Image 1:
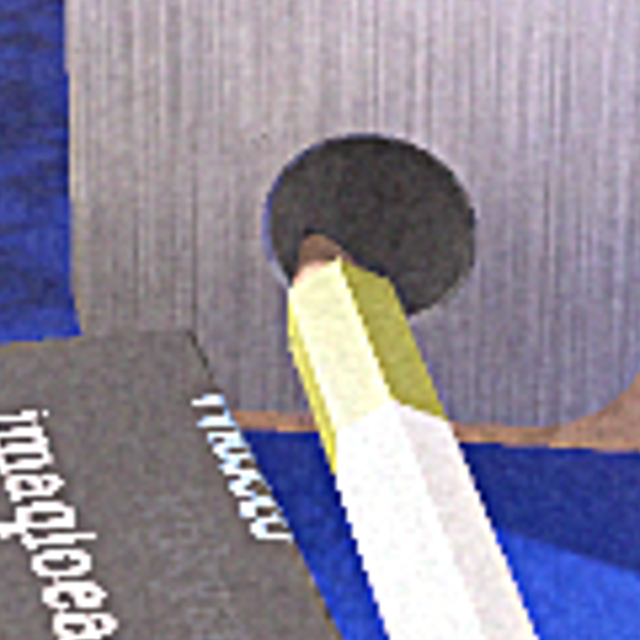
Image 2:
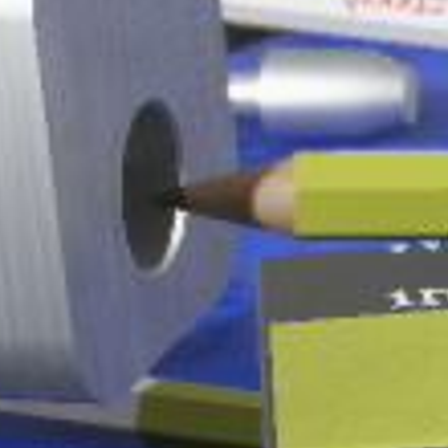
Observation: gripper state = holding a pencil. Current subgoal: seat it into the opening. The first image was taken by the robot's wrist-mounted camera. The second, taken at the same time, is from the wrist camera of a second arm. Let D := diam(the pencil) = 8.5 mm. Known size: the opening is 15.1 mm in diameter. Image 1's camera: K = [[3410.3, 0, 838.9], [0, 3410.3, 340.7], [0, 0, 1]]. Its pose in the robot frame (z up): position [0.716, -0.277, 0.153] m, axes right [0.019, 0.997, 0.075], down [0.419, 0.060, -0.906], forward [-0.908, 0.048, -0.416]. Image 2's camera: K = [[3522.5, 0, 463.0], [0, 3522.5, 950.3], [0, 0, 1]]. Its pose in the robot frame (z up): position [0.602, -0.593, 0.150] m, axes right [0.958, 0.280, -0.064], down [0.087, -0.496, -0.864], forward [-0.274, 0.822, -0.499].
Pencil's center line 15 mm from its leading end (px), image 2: (315,196)
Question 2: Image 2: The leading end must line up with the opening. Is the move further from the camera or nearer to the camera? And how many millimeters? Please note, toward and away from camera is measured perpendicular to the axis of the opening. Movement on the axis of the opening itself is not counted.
4.3 mm further
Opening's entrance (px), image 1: (369,233)
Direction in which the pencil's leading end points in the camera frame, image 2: [-1.00, 0.01, 0.00]
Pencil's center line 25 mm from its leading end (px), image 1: (369,391)
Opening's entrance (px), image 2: (154,188)
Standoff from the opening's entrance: 1.3 mm
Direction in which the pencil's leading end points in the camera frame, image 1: [-0.29, -0.47, 0.83]
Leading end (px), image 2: (149,198)
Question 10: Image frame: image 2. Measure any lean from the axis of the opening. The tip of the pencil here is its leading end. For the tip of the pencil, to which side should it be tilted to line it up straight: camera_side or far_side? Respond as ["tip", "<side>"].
["tip", "far_side"]
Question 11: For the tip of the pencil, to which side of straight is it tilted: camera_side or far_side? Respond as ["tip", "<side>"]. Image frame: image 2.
["tip", "camera_side"]
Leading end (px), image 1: (309,230)
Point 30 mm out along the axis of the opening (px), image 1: (322,408)
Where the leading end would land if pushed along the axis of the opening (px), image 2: (136,198)
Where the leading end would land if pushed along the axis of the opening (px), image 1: (311,223)
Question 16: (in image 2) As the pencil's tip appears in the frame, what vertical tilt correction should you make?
Tip tilted up
